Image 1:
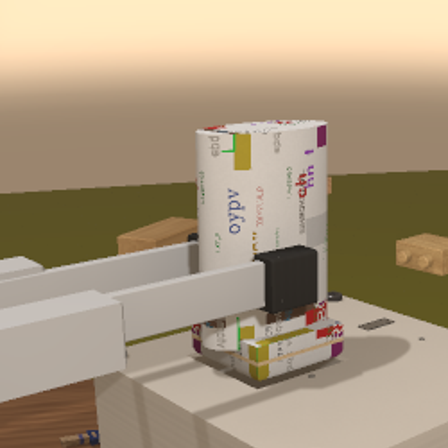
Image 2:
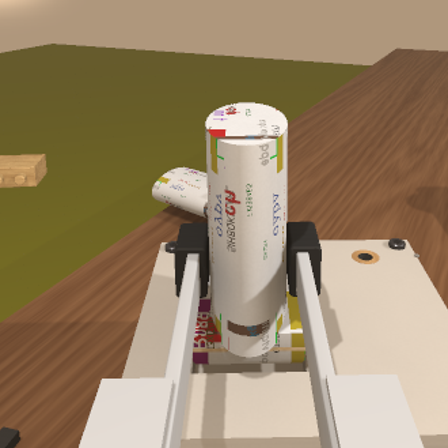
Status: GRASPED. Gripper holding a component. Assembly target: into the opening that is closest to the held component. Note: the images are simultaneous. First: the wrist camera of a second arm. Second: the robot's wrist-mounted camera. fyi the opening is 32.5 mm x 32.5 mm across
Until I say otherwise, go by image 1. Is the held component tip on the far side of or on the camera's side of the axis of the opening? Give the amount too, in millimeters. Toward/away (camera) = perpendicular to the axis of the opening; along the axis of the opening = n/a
0 mm

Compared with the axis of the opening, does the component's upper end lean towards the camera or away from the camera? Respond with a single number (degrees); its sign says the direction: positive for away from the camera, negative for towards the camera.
0
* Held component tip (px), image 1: (267, 354)
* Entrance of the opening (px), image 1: (267, 357)
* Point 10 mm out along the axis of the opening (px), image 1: (266, 325)
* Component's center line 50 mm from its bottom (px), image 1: (264, 186)
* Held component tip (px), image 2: (248, 330)
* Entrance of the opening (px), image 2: (248, 333)
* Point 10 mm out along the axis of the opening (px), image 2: (248, 304)
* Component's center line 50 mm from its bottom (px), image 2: (247, 177)
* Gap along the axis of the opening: 1 mm
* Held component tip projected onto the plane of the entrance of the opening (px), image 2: (248, 333)
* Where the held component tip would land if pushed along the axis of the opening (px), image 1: (267, 357)
